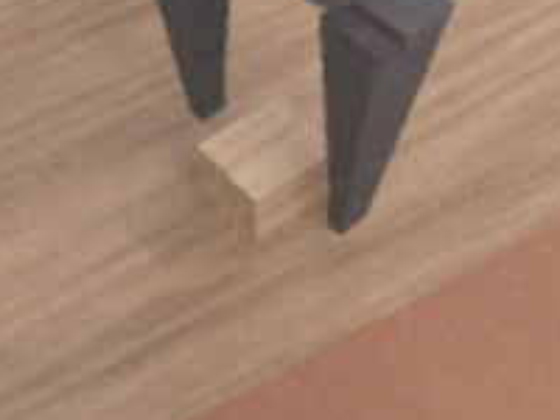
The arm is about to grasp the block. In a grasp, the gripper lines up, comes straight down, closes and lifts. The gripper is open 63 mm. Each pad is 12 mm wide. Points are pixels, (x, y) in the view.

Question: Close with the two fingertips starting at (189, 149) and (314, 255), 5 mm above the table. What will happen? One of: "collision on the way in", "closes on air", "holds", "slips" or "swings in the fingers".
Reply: holds
